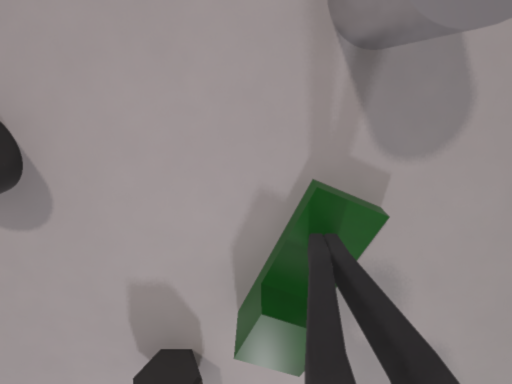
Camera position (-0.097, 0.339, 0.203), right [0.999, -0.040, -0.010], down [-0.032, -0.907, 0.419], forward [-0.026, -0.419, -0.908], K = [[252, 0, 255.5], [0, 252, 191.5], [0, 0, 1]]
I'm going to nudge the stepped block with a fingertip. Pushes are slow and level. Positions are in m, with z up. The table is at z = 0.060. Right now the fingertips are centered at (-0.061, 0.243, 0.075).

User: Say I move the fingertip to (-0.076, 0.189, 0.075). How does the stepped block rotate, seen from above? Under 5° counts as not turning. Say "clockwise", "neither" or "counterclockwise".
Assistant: neither

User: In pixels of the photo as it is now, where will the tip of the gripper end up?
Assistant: (295, 306)
